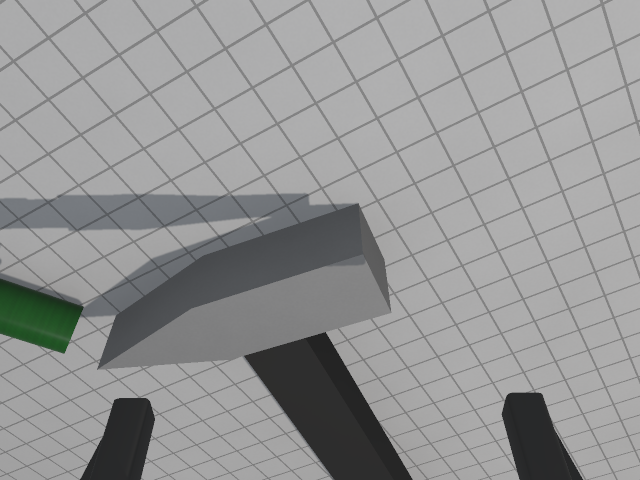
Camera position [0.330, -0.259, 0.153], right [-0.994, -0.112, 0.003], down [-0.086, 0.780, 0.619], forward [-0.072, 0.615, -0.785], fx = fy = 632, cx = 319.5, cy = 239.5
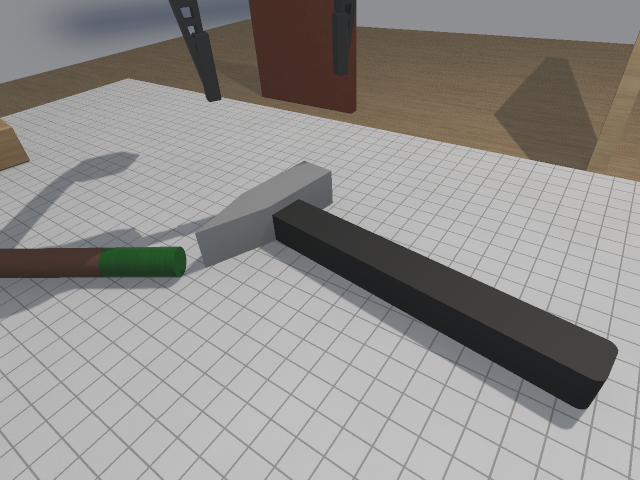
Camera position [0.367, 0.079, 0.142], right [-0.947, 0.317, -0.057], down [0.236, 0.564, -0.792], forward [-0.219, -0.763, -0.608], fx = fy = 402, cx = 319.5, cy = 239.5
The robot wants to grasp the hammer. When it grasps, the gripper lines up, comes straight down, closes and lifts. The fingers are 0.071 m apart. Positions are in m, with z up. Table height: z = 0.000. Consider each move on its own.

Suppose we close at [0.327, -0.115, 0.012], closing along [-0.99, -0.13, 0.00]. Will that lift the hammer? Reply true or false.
false

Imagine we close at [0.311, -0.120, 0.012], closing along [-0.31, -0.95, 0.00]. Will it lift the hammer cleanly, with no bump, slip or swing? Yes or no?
No

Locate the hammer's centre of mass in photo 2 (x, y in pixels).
[288, 212]
